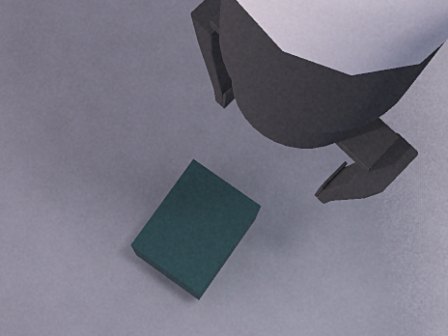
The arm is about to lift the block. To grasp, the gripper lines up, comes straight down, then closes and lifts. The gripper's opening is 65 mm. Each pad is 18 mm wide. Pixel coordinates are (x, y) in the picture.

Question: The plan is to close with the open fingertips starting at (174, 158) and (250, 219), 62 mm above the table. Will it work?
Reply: No.
